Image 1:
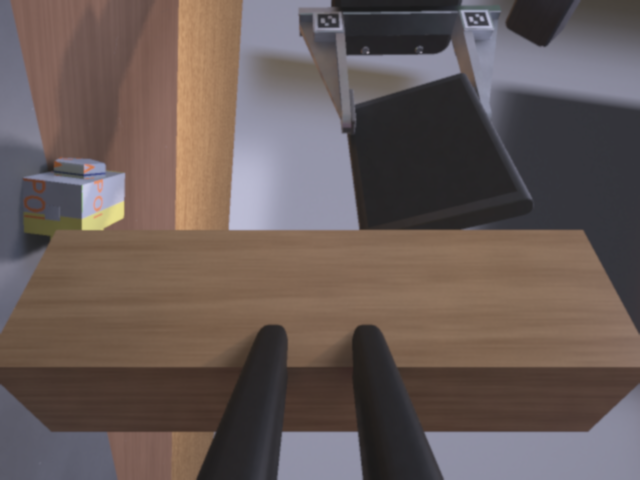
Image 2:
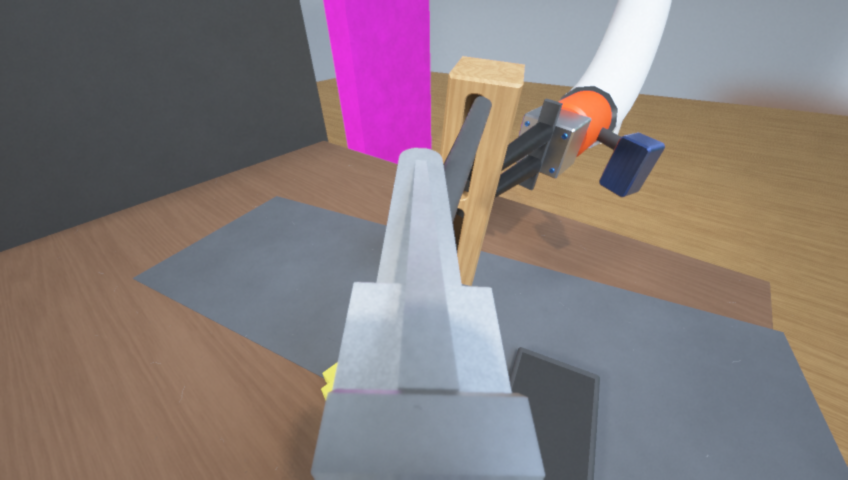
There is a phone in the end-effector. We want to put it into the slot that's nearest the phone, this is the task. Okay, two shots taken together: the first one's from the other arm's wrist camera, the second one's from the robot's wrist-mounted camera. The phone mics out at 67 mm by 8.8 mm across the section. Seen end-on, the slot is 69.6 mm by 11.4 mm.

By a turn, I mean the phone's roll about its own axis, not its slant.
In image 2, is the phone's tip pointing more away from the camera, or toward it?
away
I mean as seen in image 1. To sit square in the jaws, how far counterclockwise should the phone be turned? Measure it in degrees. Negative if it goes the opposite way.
-18
